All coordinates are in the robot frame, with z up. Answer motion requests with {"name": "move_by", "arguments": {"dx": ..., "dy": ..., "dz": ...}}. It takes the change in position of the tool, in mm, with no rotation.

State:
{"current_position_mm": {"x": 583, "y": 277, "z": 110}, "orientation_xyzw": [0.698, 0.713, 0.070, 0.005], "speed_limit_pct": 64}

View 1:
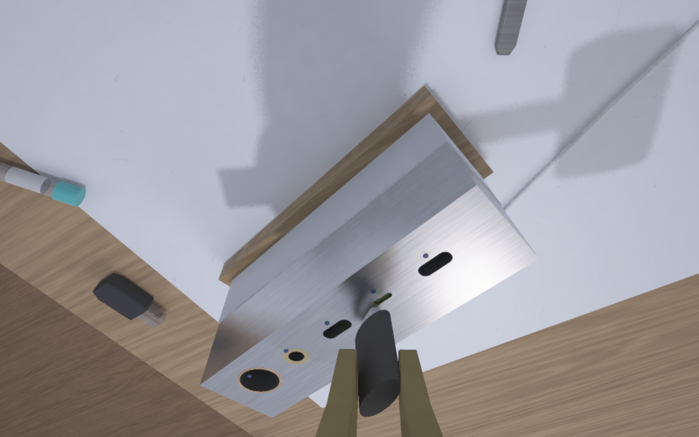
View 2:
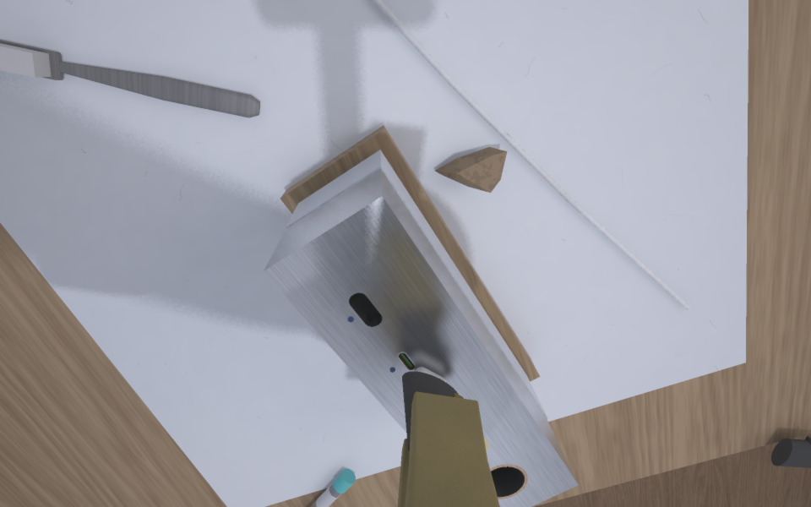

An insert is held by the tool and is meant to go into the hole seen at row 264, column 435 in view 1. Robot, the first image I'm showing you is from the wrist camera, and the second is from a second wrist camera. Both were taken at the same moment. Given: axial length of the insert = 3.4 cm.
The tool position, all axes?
{"x": 583, "y": 277, "z": 110}

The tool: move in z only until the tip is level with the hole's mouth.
{"name": "move_by", "arguments": {"dx": 0, "dy": 0, "dz": -1}}
